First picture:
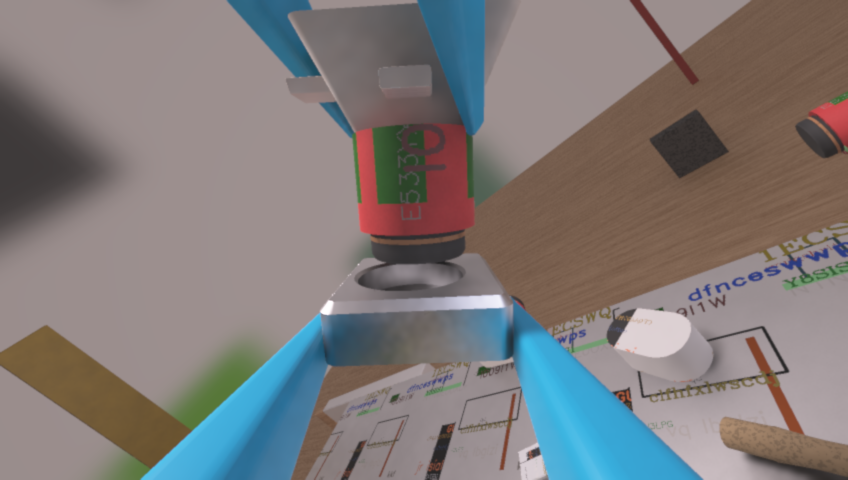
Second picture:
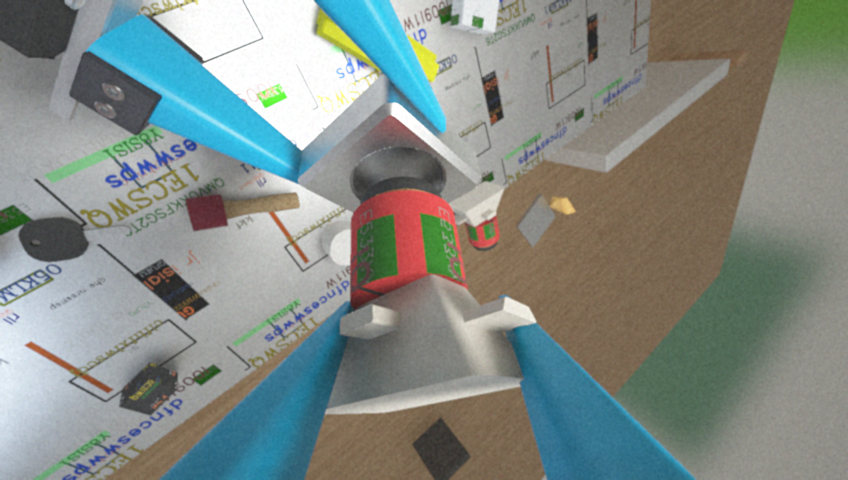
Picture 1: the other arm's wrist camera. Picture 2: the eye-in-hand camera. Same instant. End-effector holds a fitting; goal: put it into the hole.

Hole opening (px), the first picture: (410, 272)
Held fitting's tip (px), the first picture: (419, 253)
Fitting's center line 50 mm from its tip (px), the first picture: (410, 87)
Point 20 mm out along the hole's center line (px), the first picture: (406, 208)
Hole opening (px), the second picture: (398, 183)
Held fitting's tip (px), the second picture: (401, 203)
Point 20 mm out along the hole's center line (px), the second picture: (402, 230)
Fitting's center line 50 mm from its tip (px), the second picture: (413, 342)
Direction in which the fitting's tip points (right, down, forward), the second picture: [-0.10, -0.85, 0.51]
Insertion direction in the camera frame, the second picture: [-0.10, -0.85, 0.51]
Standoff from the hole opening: 5.3 mm
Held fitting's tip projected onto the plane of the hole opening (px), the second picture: (400, 191)
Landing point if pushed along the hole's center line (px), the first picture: (419, 269)
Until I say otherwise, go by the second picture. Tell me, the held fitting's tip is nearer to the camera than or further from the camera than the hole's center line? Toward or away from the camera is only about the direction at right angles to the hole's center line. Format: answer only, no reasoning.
Further
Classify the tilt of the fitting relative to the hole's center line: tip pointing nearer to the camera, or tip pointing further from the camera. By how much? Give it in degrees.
0°
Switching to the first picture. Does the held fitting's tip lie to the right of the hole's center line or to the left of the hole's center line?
Right
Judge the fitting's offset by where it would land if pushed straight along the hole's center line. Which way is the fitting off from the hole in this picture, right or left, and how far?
Right, 3.1 mm
